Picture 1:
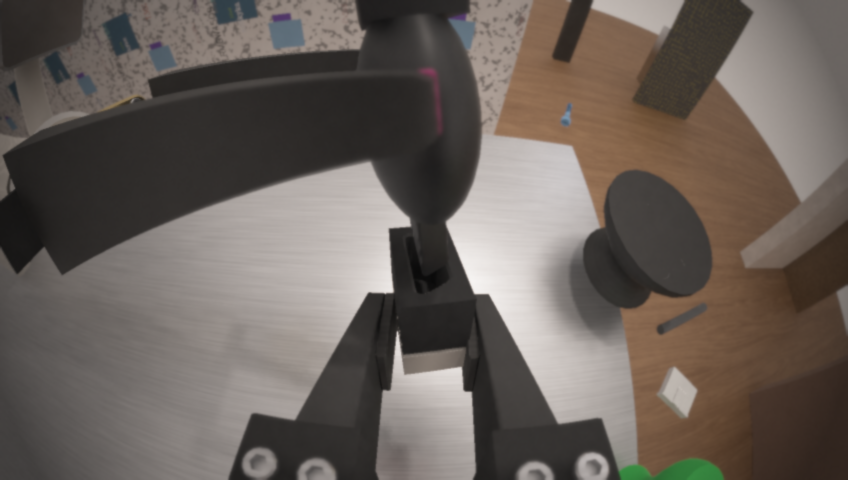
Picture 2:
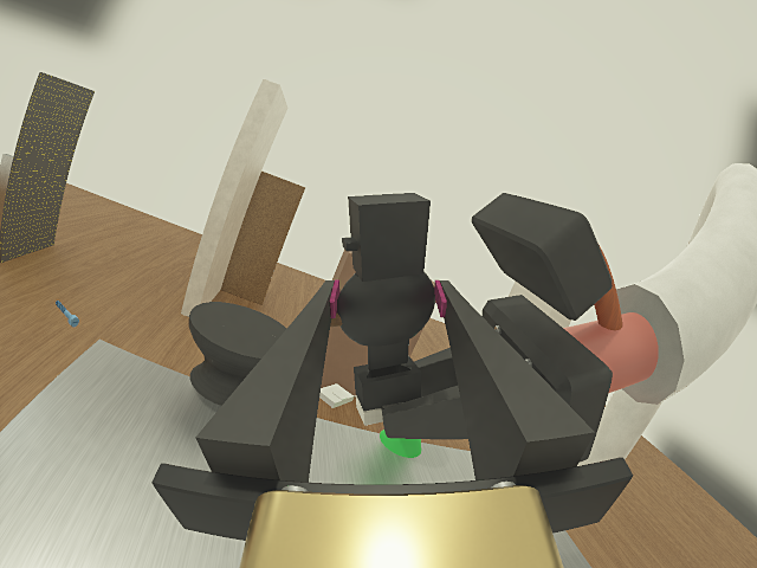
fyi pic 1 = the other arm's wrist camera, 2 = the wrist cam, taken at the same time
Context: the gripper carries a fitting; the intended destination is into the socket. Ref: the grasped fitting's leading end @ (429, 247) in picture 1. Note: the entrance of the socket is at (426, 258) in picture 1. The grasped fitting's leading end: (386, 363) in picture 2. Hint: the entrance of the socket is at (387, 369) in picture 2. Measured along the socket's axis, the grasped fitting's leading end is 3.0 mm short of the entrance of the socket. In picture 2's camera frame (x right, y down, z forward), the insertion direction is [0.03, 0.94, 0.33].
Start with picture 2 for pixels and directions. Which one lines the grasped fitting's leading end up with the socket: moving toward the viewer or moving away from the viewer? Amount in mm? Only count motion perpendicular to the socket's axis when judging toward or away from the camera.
Toward, 0.5 mm
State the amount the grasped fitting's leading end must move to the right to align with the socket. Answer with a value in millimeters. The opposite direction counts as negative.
+0.2
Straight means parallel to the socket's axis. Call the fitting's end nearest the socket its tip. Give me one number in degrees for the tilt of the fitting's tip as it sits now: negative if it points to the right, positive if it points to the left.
+2°
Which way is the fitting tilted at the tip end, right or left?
Left
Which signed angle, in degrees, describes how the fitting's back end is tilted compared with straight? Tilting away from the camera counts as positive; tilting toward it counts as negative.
-6°
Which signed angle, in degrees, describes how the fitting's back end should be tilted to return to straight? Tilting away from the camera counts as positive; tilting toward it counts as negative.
+6°
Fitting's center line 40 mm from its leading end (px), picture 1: (407, 43)
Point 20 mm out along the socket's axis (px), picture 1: (428, 171)
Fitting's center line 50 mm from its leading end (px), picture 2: (387, 255)
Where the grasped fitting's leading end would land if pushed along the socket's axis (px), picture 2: (386, 368)
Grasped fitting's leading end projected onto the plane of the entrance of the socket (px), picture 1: (429, 258)
